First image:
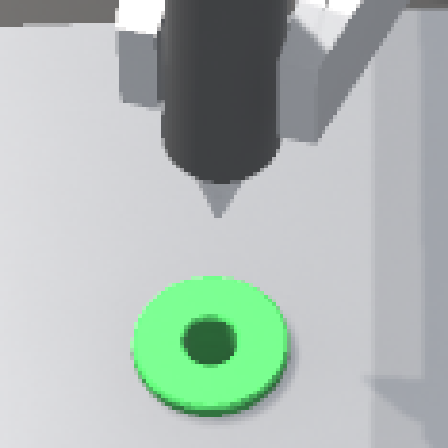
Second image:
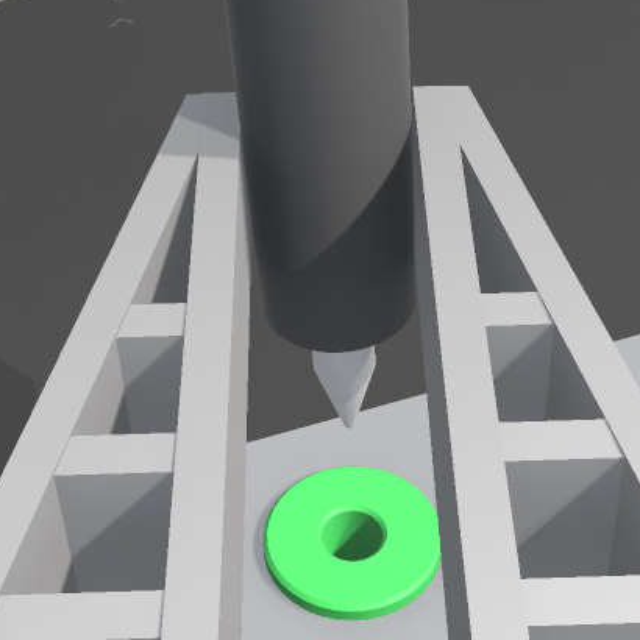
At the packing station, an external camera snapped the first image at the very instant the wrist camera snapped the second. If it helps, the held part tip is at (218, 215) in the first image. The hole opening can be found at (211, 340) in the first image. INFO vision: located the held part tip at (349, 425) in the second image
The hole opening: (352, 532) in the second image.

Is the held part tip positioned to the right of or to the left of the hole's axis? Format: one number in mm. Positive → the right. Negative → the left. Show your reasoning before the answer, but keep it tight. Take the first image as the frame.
Bottom at (218, 215), hole at (211, 340)
Gap along the axis ≈ 18.9 mm
Pushed straight in, it lands at (220, 314)
Its miss has a component of 9.6 px to the right
Scale that way ≈ 9.36 px/mm
Offset = 9.6 / 9.36 = 1.0 mm
Answer: +1.0

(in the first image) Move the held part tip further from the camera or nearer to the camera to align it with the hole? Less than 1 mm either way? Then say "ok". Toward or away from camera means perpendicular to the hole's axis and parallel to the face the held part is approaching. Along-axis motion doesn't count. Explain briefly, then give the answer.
The first image: bottom at (218, 215), hole at (211, 340)
The second image: bottom at (349, 425), hole at (352, 532)
Let g be the gap along the axis, d the offset away from the first image's camera, and s the offset to the right in the first image
s ≈ 1.0 mm
In the first image it looks 12.8 mm out along the axis: 0.53 g + 0.85 d = 12.8
In the second image it looks 8.9 mm out along the axis: 0.61 g - 0.76 d - 0.24 s = 8.9
Solving: g = 19.0 mm, d = 3.2 mm
Answer: nearer

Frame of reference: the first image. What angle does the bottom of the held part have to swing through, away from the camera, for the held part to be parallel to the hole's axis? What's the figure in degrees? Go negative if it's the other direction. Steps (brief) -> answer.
If it were straight, the held part would be seen about 34° from end-on
It's seen about 33° from end-on
Its top leans 34 - 33 = 1° nearer to the camera, so its bottom points further from the camera
Answer: -1
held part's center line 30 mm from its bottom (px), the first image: (225, 46)
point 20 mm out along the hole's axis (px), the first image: (208, 235)
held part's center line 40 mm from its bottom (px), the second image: (318, 30)
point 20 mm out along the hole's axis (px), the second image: (348, 386)
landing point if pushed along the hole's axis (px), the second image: (352, 562)

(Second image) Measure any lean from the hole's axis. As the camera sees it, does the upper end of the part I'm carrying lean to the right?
No

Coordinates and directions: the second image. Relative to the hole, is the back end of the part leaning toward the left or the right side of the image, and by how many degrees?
Toward the left side, 2 degrees
